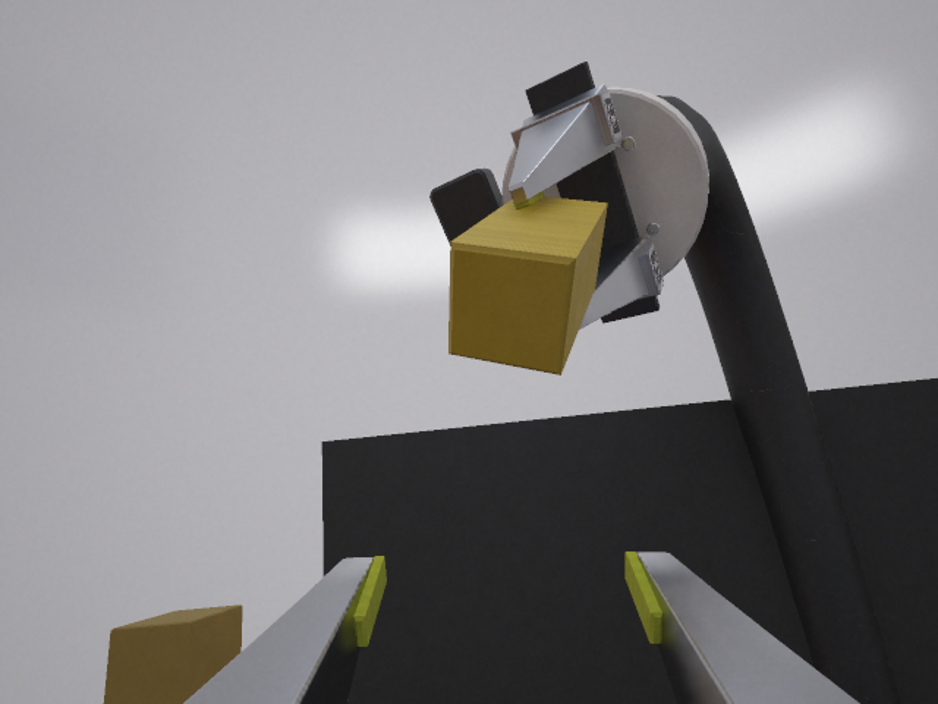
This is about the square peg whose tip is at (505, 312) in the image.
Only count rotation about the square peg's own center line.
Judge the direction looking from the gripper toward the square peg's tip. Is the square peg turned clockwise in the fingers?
no
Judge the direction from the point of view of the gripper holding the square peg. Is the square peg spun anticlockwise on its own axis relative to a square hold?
yes
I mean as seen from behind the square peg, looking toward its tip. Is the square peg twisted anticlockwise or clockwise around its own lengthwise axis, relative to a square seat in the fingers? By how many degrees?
anticlockwise, 25°
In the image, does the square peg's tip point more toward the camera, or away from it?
toward
